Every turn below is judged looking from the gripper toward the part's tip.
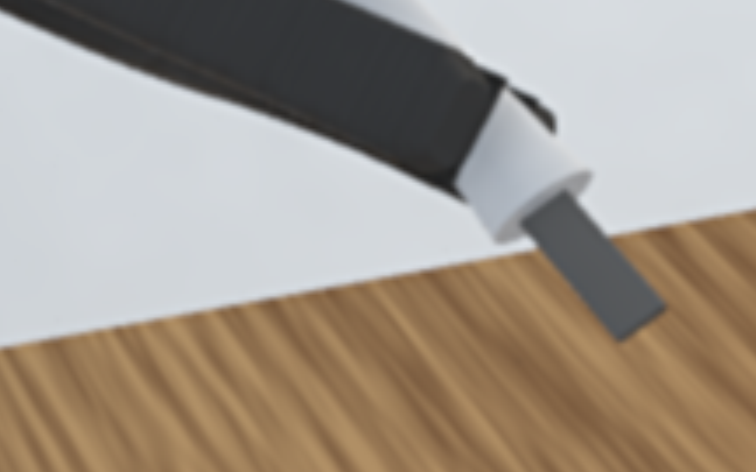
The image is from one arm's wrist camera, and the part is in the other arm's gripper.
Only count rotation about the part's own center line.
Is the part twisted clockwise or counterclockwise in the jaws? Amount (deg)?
Counterclockwise, 19°
